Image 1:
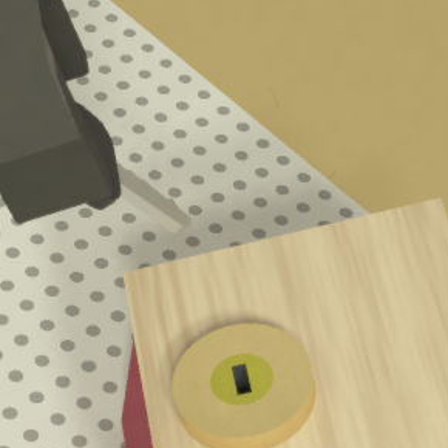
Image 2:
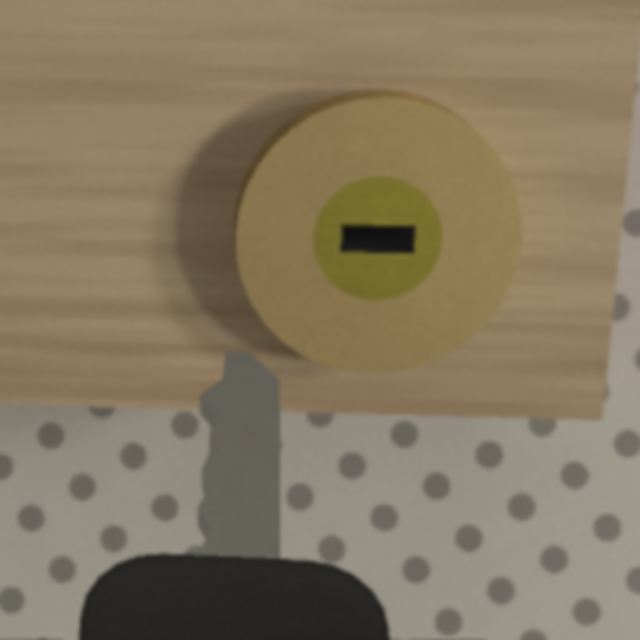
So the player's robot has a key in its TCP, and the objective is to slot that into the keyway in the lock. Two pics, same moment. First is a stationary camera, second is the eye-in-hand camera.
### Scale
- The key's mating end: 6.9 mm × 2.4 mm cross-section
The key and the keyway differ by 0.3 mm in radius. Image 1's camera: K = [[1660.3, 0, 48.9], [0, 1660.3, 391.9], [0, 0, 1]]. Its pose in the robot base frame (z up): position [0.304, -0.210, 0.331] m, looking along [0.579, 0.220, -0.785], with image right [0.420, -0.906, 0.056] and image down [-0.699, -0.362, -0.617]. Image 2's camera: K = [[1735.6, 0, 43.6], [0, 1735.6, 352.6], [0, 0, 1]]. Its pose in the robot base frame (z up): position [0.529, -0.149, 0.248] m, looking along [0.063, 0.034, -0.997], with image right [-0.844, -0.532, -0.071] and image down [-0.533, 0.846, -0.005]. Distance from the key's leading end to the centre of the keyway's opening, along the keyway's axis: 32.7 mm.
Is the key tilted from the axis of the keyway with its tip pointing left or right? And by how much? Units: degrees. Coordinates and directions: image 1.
right, 31.6 degrees

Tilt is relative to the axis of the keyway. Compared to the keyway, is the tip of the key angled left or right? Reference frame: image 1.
Right.

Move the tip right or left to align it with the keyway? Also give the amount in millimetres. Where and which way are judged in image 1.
right, 3 mm

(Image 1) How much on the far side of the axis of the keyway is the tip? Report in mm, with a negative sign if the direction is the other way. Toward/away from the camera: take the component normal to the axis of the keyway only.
15

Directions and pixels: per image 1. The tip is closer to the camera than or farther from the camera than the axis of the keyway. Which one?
farther
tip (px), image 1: x=186, y=224
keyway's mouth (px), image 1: x=241, y=379
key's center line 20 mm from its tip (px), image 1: x=115, y=175
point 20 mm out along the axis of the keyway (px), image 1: x=227, y=319
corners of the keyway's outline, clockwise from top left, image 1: x=231, y=366, x=245, y=363, x=252, y=392, x=237, y=395
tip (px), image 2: x=237, y=361
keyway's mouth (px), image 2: x=377, y=238
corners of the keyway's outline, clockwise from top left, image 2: x=341, y=223, x=416, y=225, x=414, y=254, x=339, y=252
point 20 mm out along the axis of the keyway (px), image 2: x=401, y=287
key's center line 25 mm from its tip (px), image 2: x=233, y=609
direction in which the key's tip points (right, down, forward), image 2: [0.09, -0.74, 0.66]
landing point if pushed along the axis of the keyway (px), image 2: x=227, y=270
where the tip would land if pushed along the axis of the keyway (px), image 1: x=212, y=326
